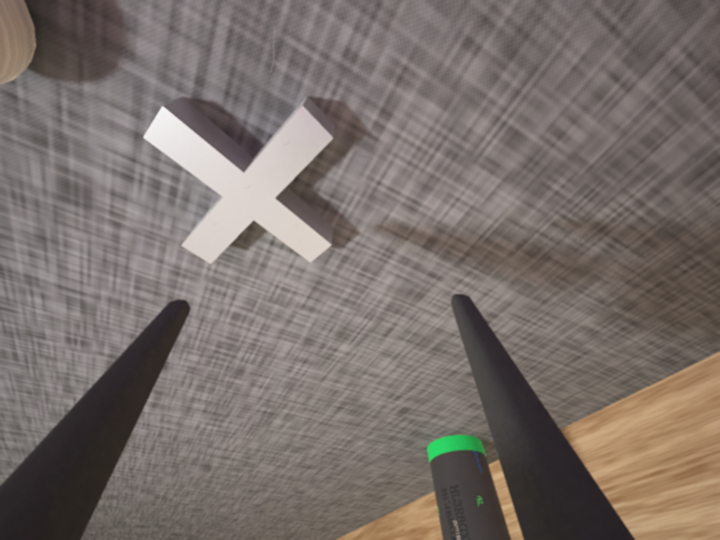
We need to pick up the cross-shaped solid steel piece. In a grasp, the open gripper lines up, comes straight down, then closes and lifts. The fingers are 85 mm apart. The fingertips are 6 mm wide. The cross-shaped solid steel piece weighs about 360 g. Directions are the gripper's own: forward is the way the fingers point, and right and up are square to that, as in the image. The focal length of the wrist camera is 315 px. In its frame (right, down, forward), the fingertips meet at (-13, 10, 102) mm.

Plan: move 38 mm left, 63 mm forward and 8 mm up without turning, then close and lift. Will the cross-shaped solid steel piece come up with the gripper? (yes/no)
yes

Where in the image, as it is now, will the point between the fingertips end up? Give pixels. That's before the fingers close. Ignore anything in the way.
(247, 193)

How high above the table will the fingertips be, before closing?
12 mm

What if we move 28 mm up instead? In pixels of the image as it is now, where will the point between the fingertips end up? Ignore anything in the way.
(311, 227)

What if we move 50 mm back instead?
(302, 479)

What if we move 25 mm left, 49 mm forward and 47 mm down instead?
(289, 300)

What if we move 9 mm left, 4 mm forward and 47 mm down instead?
(309, 373)

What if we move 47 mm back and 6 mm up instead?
(300, 453)

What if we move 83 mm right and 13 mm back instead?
(597, 326)

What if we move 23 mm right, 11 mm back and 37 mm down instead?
(389, 393)

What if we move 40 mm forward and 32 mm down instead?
(332, 289)
